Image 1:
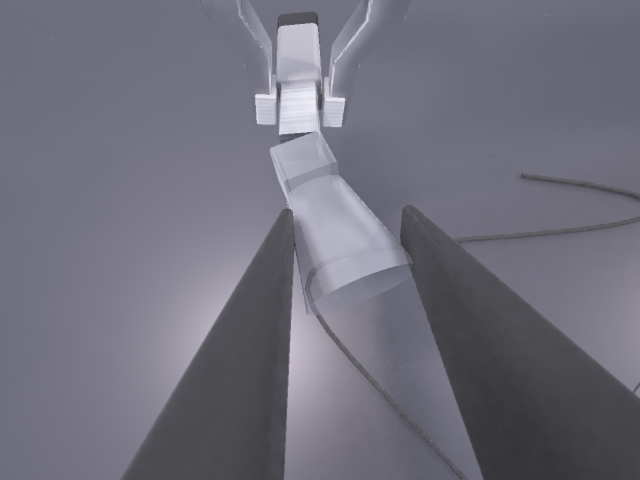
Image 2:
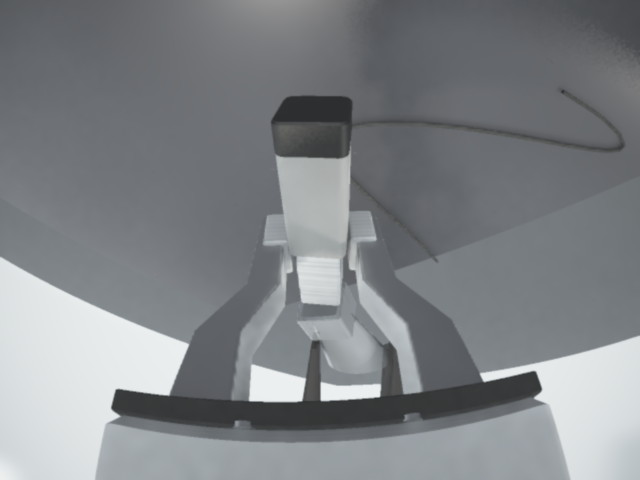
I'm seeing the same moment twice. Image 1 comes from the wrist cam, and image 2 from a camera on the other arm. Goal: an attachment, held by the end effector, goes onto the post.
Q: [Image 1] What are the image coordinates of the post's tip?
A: (300, 147)
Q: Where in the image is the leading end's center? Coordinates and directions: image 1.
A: (298, 157)
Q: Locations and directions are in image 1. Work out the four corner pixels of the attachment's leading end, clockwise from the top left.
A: (268, 148), (319, 129), (325, 165), (279, 182)
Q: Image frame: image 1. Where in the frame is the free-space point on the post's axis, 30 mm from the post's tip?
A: (301, 210)
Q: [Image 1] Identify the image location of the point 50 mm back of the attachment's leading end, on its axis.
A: (351, 265)
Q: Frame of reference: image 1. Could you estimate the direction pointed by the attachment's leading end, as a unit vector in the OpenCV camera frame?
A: [-0.35, -0.78, 0.51]
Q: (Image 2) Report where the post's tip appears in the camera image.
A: (322, 288)
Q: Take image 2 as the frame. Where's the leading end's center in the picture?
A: (320, 300)
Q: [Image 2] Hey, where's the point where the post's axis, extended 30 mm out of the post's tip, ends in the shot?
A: (324, 325)
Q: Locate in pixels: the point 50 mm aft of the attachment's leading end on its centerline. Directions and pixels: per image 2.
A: (354, 352)
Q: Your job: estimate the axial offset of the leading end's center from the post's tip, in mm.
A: 6 mm
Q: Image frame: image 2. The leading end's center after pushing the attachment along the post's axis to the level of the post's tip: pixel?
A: (320, 291)
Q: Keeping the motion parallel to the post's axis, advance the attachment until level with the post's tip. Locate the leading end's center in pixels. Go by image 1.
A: (298, 144)
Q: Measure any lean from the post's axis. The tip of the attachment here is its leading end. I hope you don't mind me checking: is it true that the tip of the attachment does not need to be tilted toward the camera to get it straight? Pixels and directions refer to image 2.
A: No
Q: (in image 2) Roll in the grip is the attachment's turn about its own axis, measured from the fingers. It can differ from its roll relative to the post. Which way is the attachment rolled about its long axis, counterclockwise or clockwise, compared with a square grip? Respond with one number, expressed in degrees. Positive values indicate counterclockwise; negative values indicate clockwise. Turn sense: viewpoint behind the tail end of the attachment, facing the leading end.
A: 6
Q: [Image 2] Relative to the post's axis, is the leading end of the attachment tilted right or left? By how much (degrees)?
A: left, 19 degrees
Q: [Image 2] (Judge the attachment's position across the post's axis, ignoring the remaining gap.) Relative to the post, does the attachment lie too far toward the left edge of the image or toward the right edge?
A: It lies too far toward the left edge.
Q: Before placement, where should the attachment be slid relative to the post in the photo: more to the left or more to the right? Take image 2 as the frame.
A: It should be slid more to the right.
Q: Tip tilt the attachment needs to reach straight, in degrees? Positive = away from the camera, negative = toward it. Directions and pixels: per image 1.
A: -3°
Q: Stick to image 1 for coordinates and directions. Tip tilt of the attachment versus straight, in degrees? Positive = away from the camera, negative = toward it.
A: +3°
